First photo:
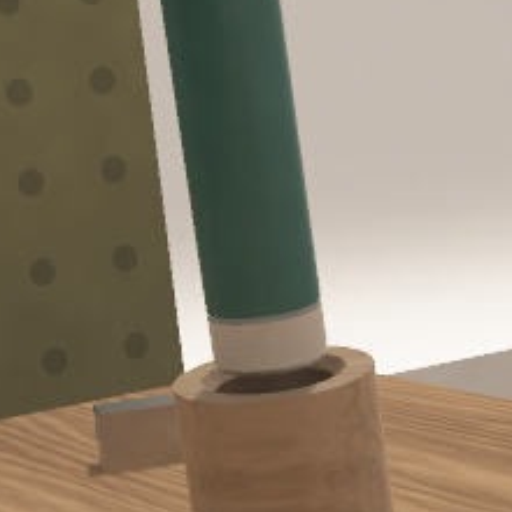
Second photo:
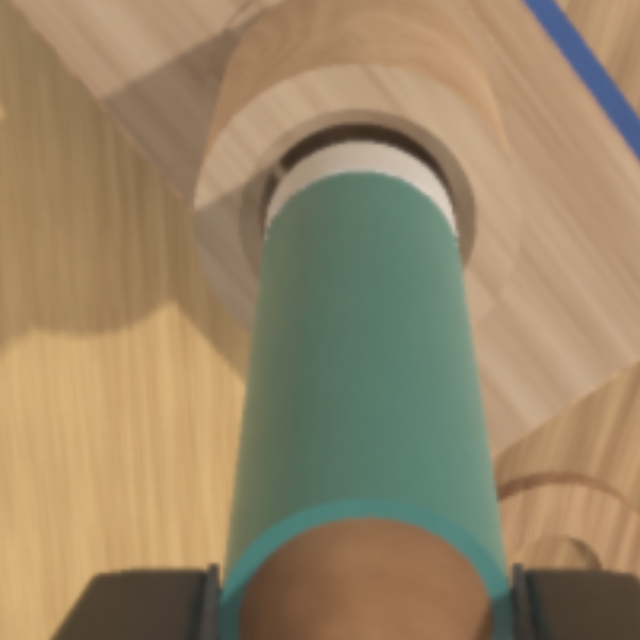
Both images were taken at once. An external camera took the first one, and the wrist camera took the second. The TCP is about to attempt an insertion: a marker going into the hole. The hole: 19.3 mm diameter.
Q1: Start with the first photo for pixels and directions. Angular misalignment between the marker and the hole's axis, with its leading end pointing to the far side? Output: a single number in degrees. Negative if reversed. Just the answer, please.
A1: 0
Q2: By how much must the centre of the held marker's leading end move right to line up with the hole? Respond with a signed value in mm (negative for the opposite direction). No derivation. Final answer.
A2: 0
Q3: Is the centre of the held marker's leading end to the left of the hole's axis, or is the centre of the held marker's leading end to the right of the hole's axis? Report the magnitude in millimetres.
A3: 0 mm
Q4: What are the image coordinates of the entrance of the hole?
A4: [272, 372]
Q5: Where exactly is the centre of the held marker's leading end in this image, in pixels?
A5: [271, 361]
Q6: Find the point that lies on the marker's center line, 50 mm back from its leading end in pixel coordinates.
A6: [227, 49]
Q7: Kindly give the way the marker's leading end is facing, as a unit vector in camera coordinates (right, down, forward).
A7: [0.15, 0.97, 0.19]
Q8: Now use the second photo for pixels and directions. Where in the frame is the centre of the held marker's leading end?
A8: [360, 228]
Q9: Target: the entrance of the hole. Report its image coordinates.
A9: [357, 223]
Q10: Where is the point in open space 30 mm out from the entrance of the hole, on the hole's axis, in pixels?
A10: [360, 352]
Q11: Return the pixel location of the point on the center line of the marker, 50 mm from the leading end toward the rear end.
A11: [363, 480]
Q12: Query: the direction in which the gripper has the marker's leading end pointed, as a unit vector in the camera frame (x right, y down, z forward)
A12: [0.00, -0.52, 0.85]
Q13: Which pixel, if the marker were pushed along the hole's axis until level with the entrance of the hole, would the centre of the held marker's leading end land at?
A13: [359, 221]
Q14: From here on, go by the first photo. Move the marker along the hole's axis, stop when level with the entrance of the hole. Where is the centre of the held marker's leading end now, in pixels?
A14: [273, 372]
